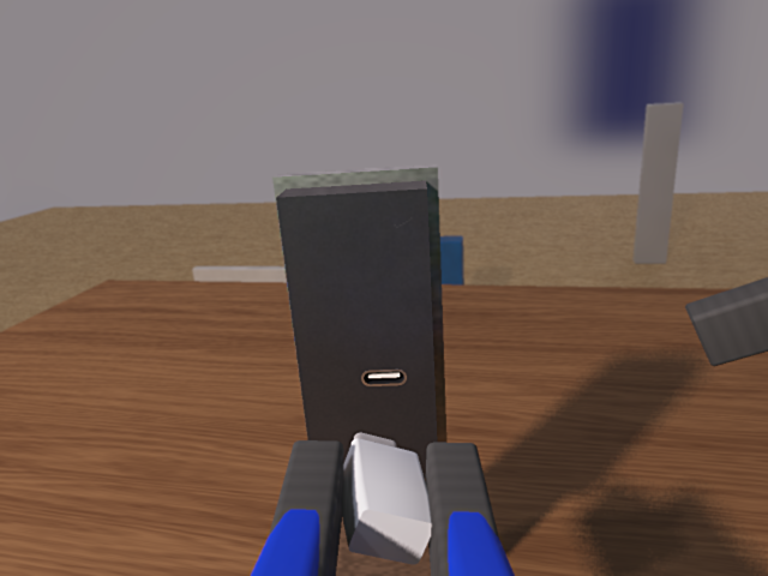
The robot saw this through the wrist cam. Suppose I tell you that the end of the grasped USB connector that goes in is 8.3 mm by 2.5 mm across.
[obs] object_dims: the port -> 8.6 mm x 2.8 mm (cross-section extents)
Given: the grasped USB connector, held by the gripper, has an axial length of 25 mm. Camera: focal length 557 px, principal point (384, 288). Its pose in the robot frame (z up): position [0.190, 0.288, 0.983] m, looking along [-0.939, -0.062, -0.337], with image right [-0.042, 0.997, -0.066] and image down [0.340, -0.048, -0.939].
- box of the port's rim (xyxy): [363, 371, 404, 384]
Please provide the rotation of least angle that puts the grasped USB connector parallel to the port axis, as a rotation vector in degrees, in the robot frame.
[0, 2, -9]
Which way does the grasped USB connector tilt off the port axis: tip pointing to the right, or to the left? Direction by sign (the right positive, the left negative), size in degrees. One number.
-8
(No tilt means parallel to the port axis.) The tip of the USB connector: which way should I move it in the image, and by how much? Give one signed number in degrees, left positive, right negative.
-8°
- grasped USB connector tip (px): (375, 441)
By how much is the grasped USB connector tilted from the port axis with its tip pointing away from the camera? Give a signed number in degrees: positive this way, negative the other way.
+3
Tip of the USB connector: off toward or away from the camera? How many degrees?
Away, 3°
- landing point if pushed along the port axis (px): (379, 396)
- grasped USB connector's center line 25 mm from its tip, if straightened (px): (365, 544)
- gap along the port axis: 16 mm
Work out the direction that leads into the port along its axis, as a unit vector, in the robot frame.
[-1.00, 0.00, 0.00]
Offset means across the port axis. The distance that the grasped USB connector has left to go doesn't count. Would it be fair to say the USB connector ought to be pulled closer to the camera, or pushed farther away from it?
pulled
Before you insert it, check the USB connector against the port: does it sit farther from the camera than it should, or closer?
Farther
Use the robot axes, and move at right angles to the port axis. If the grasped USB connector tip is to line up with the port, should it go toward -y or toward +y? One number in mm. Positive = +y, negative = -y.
+1
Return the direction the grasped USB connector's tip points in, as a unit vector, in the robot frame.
[-0.99, -0.15, -0.04]
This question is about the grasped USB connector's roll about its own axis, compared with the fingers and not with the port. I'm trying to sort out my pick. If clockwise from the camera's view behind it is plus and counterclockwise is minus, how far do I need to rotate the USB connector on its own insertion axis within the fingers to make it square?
-19°
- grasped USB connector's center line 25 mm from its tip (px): (391, 537)
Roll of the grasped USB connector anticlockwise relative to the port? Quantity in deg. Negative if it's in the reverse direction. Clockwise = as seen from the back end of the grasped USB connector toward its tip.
-23
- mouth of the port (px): (383, 377)
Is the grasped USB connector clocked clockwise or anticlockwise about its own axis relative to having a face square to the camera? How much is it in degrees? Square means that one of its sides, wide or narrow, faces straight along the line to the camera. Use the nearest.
clockwise, 28°
